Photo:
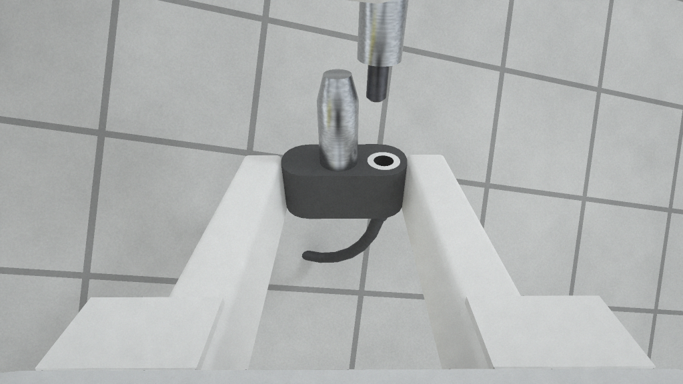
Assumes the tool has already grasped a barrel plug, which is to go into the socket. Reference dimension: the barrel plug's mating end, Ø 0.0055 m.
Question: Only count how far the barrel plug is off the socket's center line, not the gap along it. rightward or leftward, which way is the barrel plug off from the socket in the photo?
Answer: leftward
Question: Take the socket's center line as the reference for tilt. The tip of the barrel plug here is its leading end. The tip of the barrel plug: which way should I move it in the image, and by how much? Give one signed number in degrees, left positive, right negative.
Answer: -2°
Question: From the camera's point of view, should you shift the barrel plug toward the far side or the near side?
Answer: The near side
